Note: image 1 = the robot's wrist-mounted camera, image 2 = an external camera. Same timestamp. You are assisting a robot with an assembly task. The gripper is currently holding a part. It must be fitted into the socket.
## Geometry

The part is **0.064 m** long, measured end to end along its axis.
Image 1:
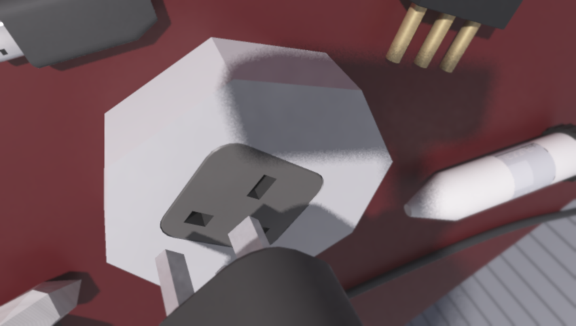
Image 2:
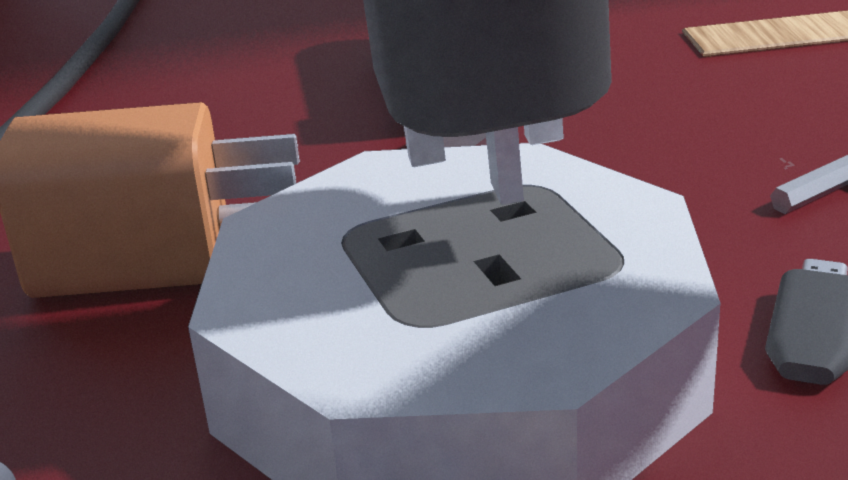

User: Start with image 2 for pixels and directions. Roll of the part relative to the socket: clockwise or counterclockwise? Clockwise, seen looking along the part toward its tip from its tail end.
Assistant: Clockwise

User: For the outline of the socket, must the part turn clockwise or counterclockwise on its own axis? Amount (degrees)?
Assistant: Counterclockwise, 12 degrees

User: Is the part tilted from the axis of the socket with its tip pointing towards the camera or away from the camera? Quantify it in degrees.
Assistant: Away, 1 degree

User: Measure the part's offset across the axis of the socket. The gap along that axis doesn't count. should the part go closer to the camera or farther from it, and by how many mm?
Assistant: closer to the camera, 9 mm

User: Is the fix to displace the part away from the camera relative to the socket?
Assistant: No

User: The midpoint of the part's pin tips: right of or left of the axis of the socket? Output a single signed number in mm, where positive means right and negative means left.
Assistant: 4

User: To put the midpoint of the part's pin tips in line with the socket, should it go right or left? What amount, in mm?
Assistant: Left, 4 mm

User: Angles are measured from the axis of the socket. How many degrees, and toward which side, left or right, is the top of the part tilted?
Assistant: 3 degrees, left
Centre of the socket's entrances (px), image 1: [247, 204]
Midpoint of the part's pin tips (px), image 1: [223, 242]
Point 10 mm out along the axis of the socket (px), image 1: [257, 230]
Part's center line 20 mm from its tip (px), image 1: [247, 307]
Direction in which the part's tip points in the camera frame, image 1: [-0.40, -0.66, 0.64]
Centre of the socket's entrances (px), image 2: [479, 249]
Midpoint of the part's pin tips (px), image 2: [497, 173]
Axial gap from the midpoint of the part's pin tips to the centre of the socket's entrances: 10 mm
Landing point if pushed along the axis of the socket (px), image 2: [499, 222]
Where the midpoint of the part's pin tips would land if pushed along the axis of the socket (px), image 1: [215, 215]

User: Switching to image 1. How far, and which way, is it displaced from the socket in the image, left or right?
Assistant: 10 mm left
